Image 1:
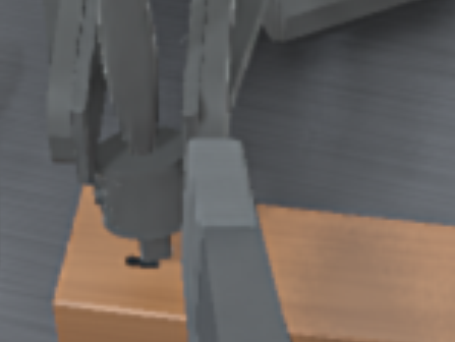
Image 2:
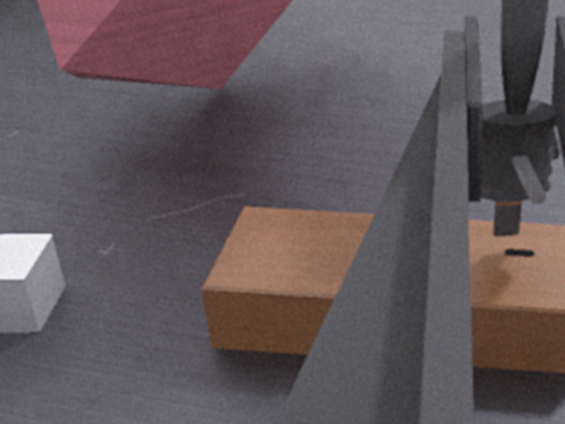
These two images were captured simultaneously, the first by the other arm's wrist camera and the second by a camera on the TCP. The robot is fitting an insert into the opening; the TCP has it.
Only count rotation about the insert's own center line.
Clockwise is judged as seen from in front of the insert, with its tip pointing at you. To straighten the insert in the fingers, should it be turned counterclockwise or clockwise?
counterclockwise
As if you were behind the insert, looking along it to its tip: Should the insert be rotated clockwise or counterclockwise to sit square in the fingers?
clockwise
